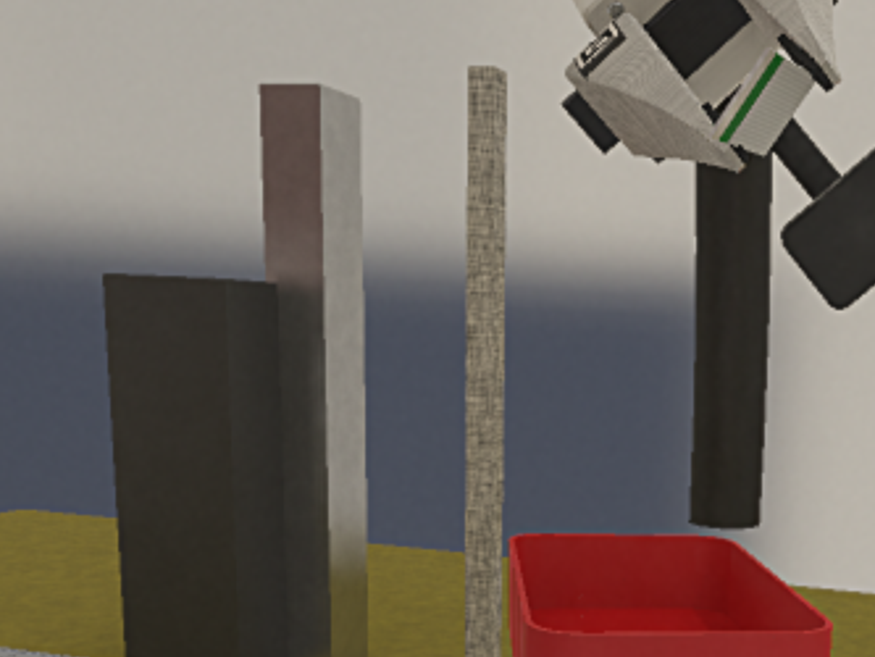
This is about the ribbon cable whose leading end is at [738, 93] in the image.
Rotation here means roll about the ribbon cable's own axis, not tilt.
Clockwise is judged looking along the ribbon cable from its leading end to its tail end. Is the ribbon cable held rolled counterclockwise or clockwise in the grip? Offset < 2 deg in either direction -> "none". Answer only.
Counterclockwise
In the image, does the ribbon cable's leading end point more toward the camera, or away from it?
Toward
